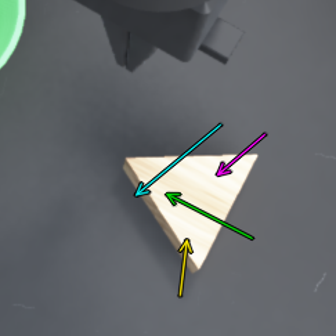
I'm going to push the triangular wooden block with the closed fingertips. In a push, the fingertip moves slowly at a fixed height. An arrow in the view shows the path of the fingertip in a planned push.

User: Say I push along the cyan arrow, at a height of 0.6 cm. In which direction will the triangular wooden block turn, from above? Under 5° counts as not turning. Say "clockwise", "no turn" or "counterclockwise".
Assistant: counterclockwise
